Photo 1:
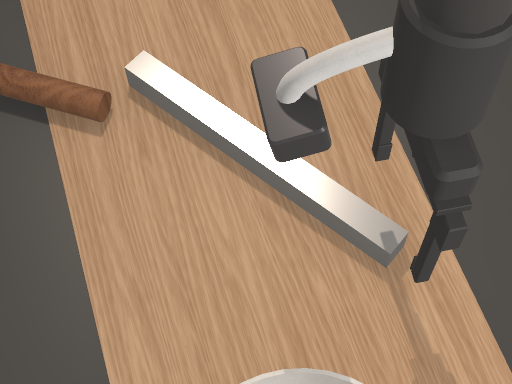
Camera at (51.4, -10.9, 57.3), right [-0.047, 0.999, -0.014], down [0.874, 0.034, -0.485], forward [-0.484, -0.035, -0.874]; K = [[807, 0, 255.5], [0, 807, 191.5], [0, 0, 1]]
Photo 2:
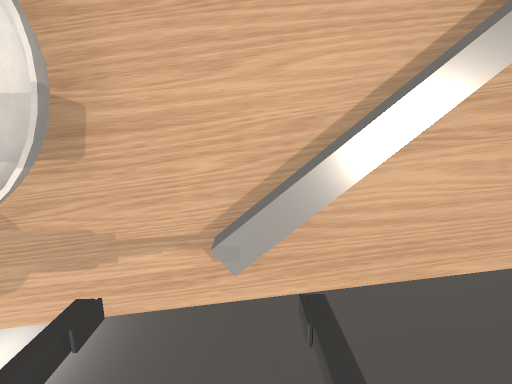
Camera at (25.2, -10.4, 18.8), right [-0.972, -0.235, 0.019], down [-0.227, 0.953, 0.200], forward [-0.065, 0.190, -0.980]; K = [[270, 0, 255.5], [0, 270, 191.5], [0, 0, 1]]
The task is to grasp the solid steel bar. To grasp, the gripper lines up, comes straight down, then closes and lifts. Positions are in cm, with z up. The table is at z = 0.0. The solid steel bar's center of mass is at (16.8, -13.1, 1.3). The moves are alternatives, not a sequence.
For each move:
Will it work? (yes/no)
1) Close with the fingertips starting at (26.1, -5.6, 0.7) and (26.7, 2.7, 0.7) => no
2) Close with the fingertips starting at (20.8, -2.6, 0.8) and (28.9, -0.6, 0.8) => no
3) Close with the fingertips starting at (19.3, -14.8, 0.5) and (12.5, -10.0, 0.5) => yes
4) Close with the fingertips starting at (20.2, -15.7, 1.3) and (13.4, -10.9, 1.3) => yes
